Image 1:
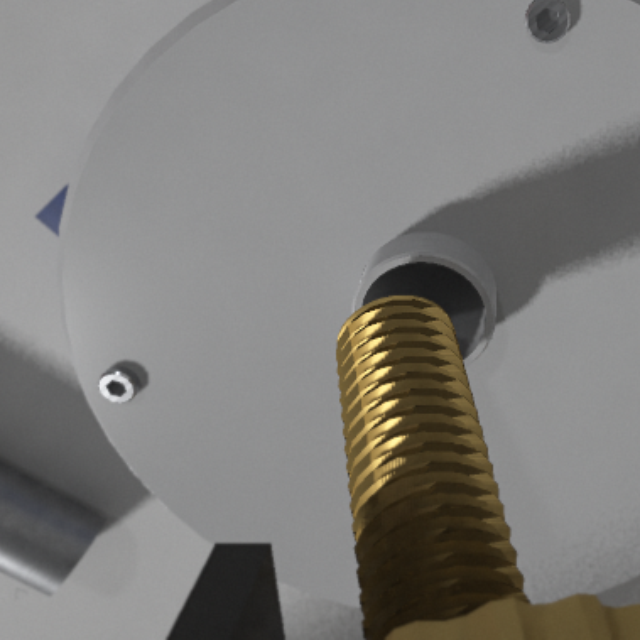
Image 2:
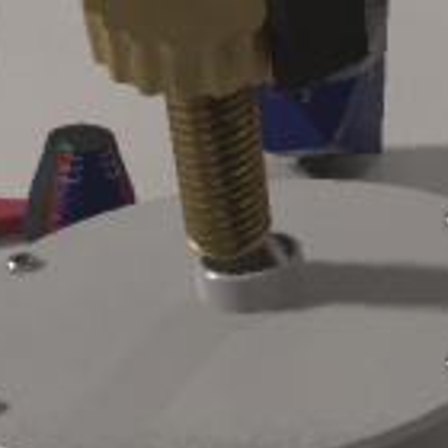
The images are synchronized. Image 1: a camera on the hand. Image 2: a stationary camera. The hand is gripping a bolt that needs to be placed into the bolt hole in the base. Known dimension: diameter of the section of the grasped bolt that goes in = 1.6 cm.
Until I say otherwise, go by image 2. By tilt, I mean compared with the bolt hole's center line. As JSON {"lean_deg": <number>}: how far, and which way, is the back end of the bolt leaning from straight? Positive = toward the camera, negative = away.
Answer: {"lean_deg": 19}
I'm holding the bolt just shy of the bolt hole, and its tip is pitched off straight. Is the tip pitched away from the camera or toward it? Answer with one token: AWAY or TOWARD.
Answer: AWAY
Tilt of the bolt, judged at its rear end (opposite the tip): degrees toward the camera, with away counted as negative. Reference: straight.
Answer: 19°
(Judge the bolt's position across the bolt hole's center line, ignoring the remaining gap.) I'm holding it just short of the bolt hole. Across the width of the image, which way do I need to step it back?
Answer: To the right.
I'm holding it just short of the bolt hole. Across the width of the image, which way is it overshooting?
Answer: To the left.
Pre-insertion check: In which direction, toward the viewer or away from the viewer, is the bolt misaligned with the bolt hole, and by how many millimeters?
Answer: Away from the viewer, 1.9 mm
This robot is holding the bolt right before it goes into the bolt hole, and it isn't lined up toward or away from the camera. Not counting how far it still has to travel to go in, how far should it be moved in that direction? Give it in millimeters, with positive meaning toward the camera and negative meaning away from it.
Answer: +1.9 mm
